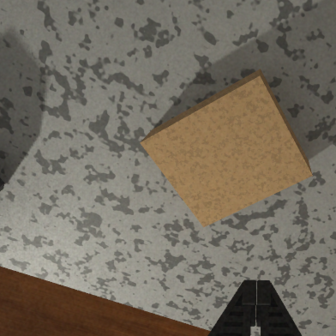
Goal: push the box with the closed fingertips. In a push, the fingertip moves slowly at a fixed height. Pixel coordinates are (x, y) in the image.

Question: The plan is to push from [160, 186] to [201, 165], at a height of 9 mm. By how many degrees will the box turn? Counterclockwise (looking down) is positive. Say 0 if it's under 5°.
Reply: 0
